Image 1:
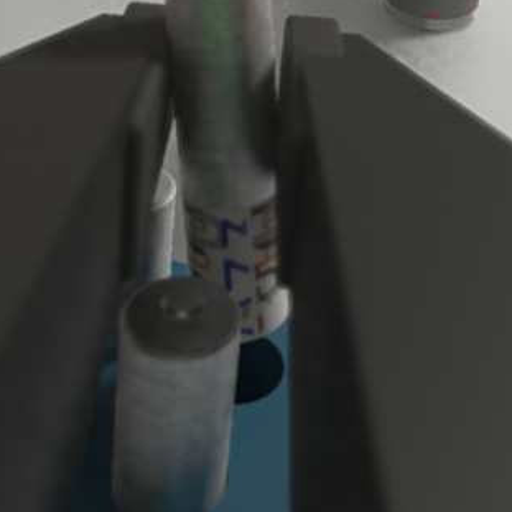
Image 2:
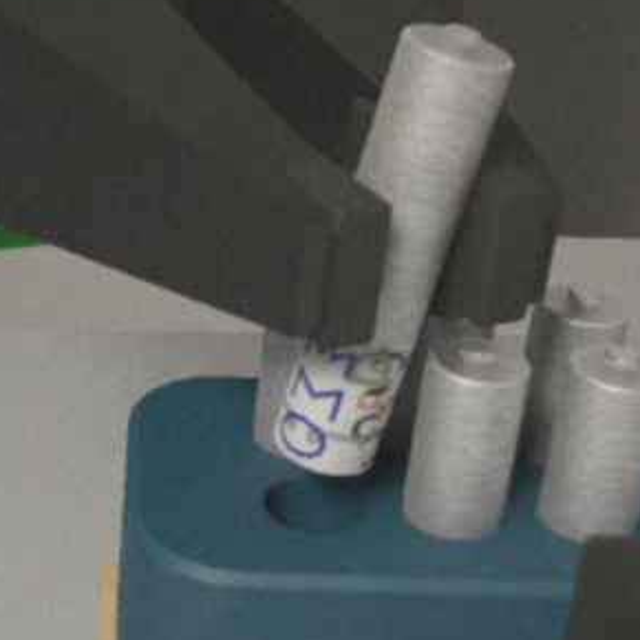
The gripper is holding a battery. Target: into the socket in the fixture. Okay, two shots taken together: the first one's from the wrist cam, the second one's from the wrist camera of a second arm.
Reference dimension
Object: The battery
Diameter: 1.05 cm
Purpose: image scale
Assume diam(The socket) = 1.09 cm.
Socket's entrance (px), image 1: (235, 364)
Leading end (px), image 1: (240, 313)
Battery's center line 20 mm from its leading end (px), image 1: (228, 141)
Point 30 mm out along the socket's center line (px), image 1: (259, 121)
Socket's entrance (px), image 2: (314, 505)
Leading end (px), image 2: (321, 448)
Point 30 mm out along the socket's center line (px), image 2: (348, 242)
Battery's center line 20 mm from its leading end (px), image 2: (379, 278)
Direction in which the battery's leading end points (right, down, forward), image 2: [-0.25, 0.85, 0.46]
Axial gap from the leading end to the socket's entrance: 6.9 mm
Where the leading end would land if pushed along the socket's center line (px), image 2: (314, 505)
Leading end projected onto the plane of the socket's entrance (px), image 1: (235, 365)
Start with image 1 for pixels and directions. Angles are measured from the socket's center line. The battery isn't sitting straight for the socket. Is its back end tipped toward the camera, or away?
Away
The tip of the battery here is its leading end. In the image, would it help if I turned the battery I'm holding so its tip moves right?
No
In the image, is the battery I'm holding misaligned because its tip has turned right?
Yes
